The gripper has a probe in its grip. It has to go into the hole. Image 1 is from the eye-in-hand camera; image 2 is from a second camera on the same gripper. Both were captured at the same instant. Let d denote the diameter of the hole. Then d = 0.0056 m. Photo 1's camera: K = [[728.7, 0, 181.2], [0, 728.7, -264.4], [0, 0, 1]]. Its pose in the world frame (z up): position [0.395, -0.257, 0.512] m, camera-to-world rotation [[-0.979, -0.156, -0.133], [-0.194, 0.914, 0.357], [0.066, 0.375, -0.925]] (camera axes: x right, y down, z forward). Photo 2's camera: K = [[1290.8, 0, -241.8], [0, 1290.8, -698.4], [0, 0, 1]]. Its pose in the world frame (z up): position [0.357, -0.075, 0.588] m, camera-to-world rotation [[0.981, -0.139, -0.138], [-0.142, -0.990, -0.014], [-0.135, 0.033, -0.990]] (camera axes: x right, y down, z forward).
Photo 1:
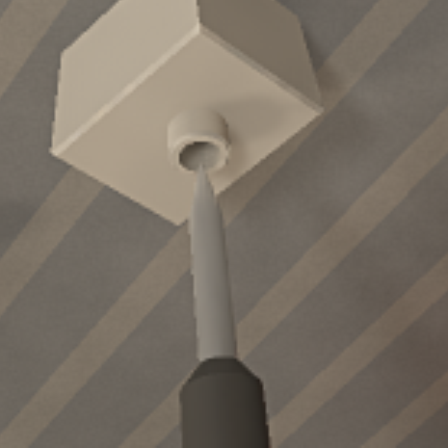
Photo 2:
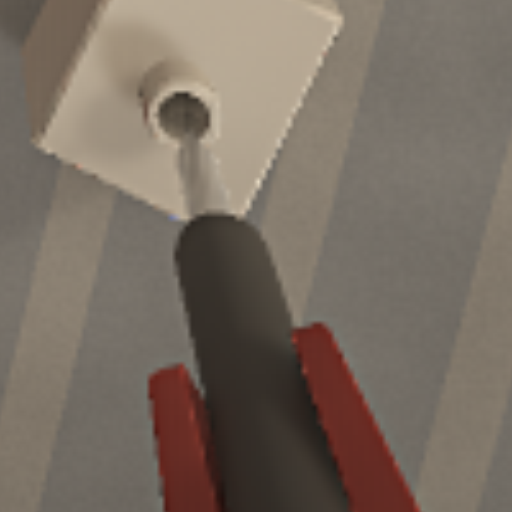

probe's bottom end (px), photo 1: (201, 165)
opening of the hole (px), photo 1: (200, 156)
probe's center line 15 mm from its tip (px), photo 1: (213, 302)
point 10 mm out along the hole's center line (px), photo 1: (207, 233)
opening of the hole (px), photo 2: (183, 117)
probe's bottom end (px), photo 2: (188, 133)
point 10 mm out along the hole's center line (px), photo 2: (202, 182)
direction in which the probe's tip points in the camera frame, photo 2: [0.18, 0.11, 0.98]
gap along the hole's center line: 2 mm
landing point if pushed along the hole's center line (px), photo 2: (185, 122)
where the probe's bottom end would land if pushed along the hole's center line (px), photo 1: (200, 153)

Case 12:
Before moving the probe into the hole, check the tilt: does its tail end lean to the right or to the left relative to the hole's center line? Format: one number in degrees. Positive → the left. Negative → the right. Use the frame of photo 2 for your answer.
1

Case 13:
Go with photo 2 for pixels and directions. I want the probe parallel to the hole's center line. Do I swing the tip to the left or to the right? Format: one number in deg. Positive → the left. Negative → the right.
1

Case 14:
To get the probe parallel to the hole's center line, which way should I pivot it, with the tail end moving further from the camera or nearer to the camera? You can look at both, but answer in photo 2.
further

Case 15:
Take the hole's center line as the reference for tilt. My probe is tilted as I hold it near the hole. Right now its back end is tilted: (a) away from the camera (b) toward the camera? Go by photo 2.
b

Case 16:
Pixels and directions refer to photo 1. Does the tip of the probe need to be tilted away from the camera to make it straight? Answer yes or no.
yes

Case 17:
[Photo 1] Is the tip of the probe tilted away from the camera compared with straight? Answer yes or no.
no
